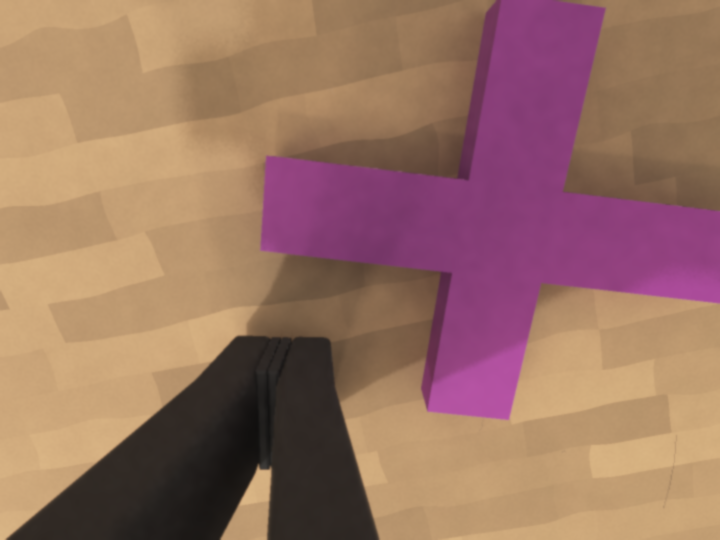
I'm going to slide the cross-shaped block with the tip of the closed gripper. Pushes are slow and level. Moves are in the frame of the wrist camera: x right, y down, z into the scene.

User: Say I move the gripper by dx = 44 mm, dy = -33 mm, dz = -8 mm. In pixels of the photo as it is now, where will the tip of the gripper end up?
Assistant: (477, 238)

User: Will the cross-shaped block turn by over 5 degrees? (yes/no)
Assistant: no
